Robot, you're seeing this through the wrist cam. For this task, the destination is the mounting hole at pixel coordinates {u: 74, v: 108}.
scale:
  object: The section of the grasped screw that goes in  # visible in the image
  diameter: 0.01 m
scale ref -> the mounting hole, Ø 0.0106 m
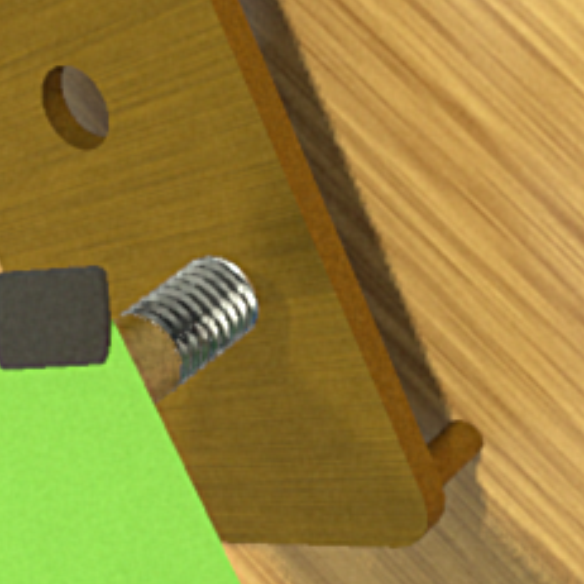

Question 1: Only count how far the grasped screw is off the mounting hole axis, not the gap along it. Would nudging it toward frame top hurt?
No
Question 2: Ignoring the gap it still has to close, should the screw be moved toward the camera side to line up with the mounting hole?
No
